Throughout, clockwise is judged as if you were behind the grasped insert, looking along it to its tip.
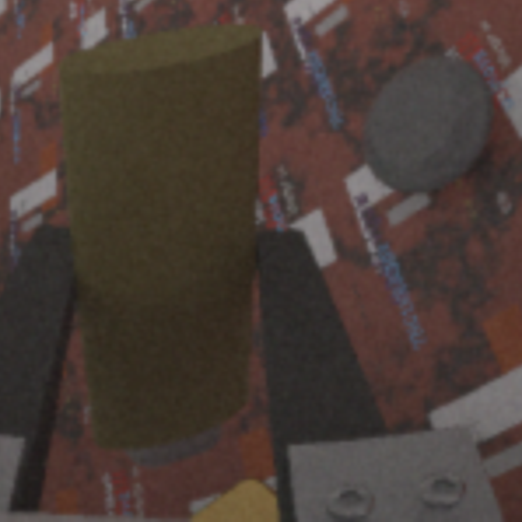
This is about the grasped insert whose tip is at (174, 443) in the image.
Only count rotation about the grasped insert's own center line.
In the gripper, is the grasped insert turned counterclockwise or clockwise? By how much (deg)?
26 degrees counterclockwise
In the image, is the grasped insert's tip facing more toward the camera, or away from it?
Away
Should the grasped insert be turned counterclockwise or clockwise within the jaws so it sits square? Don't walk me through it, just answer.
Clockwise
